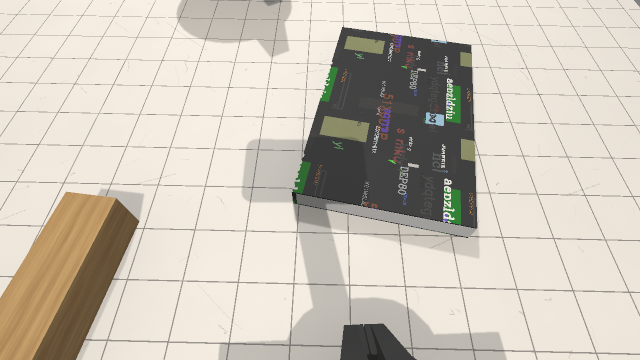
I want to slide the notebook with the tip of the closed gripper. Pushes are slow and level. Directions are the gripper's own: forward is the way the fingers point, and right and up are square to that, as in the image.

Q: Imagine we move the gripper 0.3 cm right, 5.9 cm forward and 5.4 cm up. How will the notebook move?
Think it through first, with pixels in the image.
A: The push goes from (363, 334) to (352, 163).
In the image, it goes mostly up.
The center of mass is at (393, 113).
The push's line passes left of the center of mass.
Pushing up, left of the center of mass, turns it clockwise.
Answer: It slides, and turns clockwise by about 5° (seen from above).
